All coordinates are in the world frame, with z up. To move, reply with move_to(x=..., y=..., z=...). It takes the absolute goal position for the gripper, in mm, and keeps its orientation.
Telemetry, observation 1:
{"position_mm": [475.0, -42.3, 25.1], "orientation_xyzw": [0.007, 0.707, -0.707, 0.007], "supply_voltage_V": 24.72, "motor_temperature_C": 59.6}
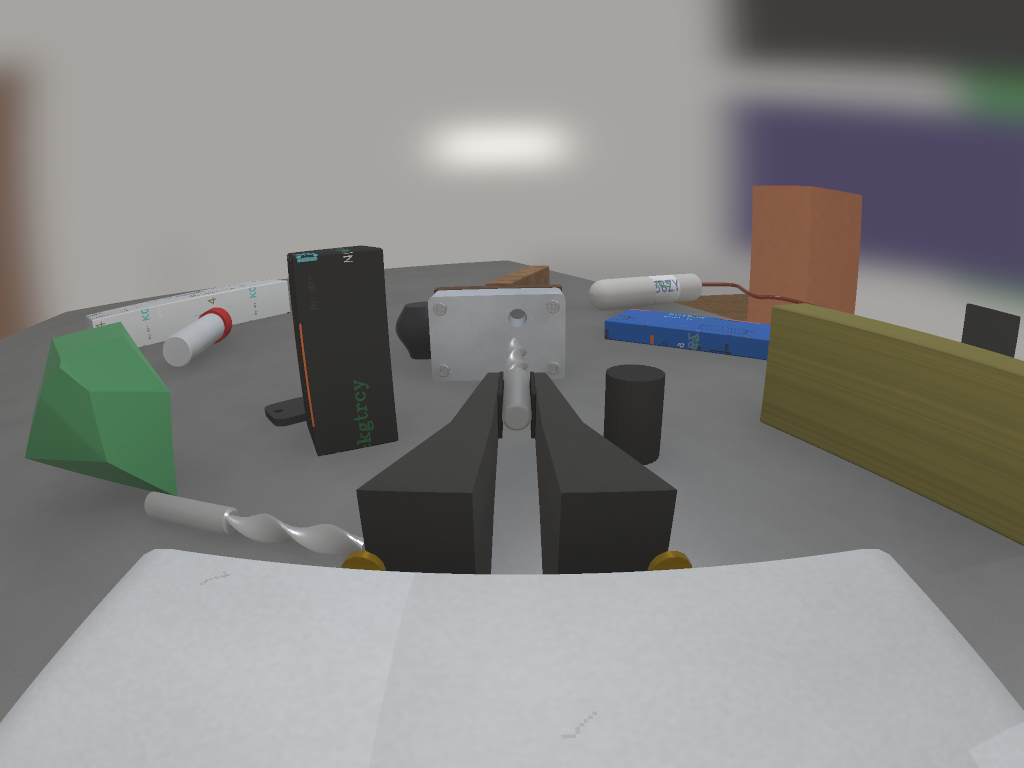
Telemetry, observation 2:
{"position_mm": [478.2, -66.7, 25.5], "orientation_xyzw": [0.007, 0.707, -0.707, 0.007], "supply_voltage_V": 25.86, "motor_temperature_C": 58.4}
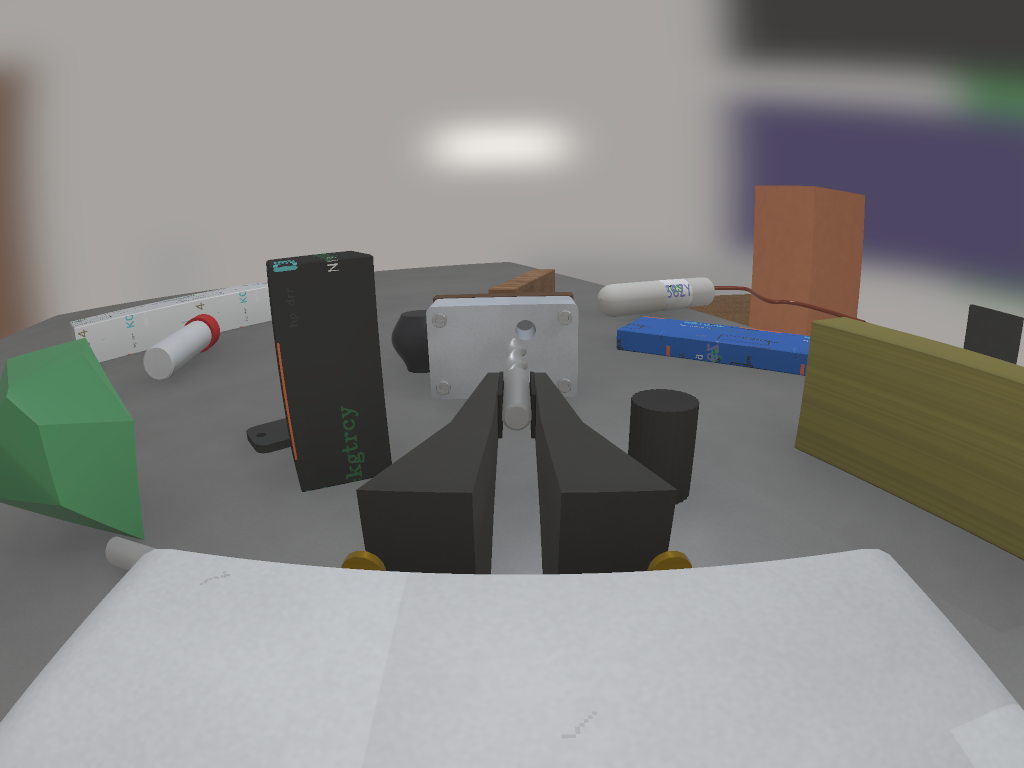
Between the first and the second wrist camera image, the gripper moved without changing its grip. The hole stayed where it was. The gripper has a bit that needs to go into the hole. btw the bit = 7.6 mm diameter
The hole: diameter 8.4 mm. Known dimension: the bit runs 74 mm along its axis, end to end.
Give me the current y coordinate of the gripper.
-66.7

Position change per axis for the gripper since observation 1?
[3.2, -24.4, 0.4]

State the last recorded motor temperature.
58.4 C

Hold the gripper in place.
move_to(x=478.2, y=-66.7, z=25.5)
